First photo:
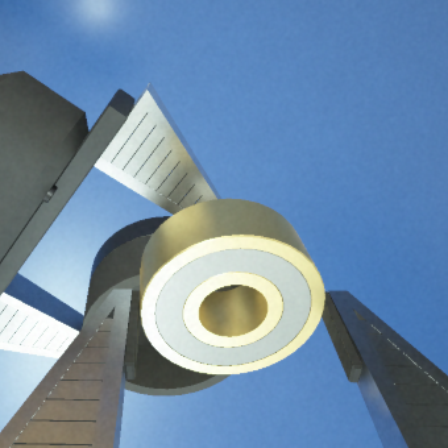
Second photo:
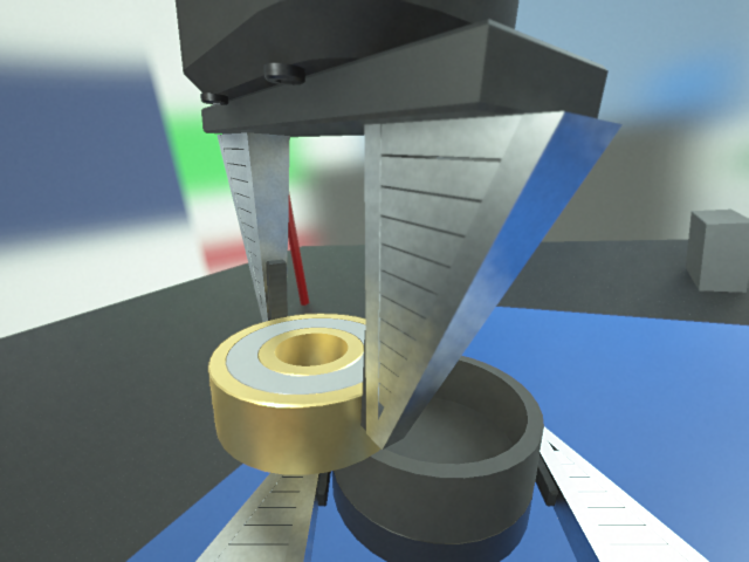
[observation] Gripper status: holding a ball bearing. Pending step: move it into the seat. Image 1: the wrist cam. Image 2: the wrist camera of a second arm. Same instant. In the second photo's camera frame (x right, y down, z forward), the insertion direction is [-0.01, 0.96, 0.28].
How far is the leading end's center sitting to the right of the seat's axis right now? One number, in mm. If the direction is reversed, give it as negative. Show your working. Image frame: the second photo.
Leading end at [314, 403], seat at [432, 396]
Gap along the axis ≈ 0.1 mm
Pushed straight in, it lands at [314, 404]
Its miss has a component of 118.3 px to the left
Scale that way ≈ 4.21 px/mm
Offset = 118.3 / 4.21 = 28.1 mm
Final answer: -28.1
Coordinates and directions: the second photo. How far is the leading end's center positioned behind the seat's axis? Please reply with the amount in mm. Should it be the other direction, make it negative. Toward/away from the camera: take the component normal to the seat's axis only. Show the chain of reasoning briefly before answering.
The second photo: leading end at [314, 403], seat at [432, 396]
The first photo: leading end at [222, 268], seat at [169, 338]
Let g be the gap along the axis, d the offset away from the second photo's camera, and s the offset to the right in the second photo
s ≈ -28.1 mm
In the second photo it looks -4.6 mm out along the axis: 0.84 g + 0.54 d + 0.1 s = -4.6
In the first photo it looks 14.9 mm across the axis (right is positive): 0.78 d - 0.63 s = 14.9
Solving: g = 0.2 mm, d = -3.6 mm
Final answer: -3.6
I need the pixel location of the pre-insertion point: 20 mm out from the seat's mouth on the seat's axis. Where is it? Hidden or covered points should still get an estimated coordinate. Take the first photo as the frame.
[174, 410]
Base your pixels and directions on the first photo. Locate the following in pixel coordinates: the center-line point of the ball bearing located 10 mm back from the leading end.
[229, 297]
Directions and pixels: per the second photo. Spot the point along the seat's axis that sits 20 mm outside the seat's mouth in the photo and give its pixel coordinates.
[437, 319]
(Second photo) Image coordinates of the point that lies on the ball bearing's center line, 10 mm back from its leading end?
[312, 364]
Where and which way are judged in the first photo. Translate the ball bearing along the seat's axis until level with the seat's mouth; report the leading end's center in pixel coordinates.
[222, 267]
